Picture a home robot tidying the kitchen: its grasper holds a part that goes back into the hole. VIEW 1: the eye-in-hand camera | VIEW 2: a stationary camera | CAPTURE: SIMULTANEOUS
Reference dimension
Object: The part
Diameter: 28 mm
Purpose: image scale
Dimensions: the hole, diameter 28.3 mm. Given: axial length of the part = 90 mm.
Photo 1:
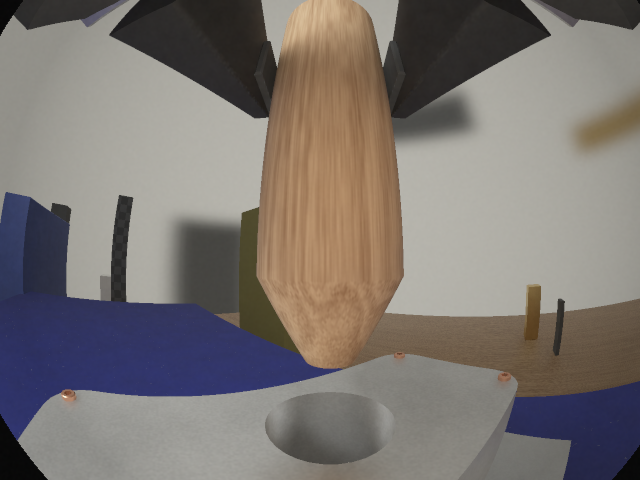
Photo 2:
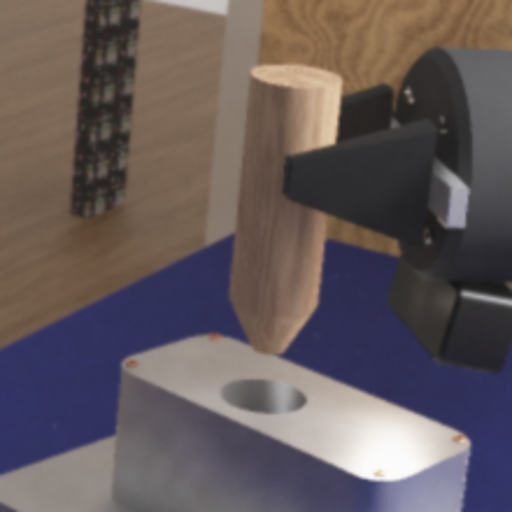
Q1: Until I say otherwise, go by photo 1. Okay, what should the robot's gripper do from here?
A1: It's lined up and straight, so push it straight in.
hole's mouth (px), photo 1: x=330, y=421
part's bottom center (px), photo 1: x=330, y=358
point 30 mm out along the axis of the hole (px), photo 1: x=330, y=293
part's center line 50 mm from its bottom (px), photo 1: x=330, y=126
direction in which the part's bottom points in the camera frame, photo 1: [0.00, 0.98, -0.18]
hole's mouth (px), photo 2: x=263, y=396
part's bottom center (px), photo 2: x=267, y=348
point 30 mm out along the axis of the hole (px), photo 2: x=272, y=308
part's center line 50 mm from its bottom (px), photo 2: x=283, y=199
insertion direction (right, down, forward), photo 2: [-0.09, 0.96, 0.28]
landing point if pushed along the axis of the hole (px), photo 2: x=263, y=396
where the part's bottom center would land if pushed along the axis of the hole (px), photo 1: x=330, y=421
